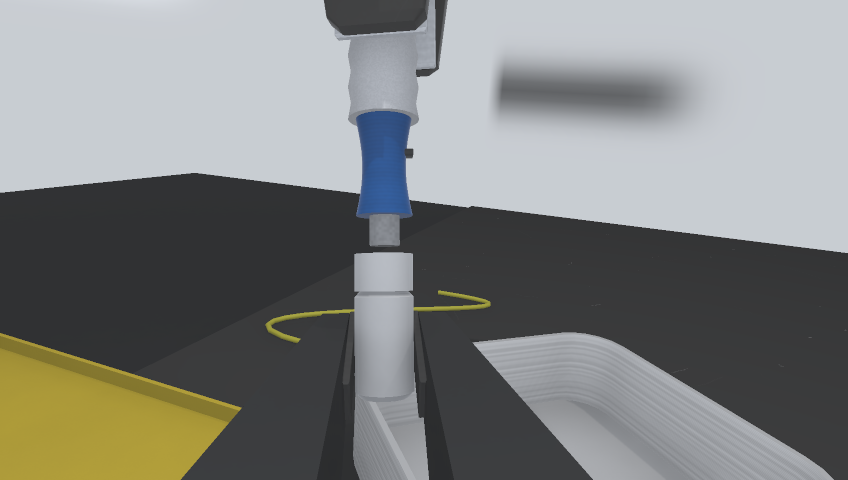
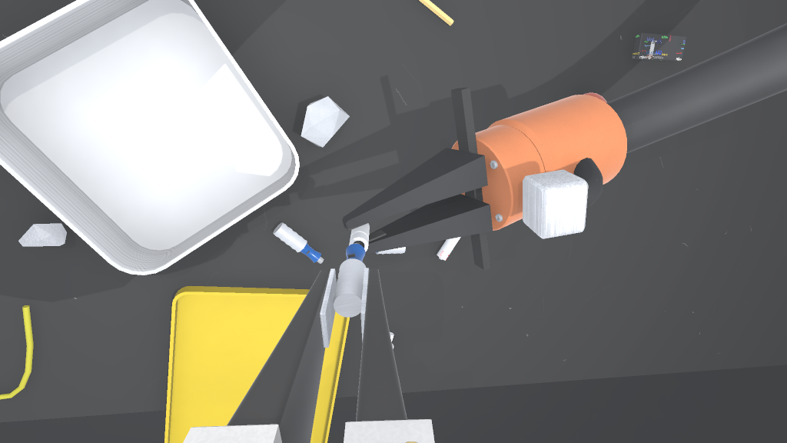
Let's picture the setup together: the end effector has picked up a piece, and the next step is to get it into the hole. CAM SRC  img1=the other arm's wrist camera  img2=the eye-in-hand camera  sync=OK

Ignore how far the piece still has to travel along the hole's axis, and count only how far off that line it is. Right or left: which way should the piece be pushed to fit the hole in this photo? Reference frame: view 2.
It should be pushed to the right.
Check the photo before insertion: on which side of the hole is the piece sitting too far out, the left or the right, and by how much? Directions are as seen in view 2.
The left, 1 mm
